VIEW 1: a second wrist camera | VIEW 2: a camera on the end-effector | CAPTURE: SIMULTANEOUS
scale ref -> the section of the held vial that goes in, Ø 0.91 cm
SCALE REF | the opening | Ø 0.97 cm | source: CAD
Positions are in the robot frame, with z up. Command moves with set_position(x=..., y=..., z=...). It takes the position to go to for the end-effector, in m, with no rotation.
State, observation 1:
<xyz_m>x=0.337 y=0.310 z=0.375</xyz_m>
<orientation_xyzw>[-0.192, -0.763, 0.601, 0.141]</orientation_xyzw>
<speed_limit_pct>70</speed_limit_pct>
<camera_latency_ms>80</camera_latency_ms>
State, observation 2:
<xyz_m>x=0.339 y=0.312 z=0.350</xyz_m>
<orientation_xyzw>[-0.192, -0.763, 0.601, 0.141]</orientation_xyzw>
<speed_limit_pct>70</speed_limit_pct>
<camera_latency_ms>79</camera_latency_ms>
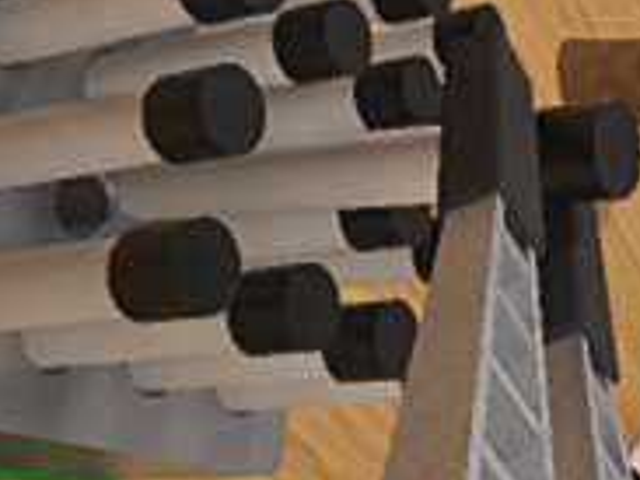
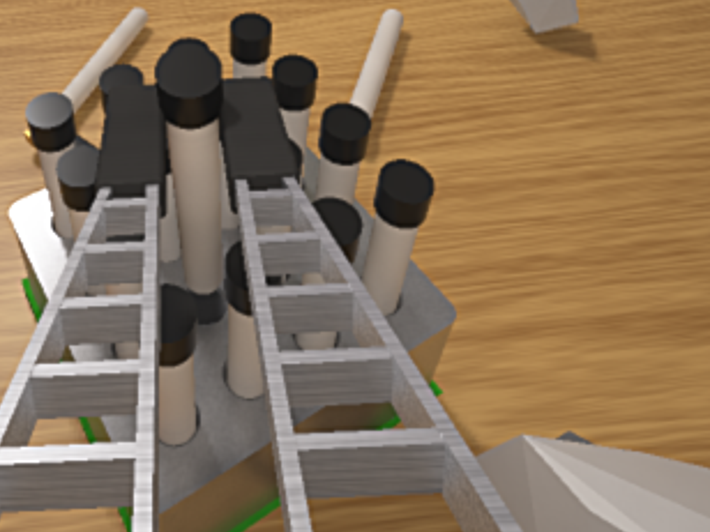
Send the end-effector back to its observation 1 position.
set_position(x=0.337, y=0.310, z=0.375)
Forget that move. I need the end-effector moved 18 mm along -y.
set_position(x=0.339, y=0.294, z=0.350)
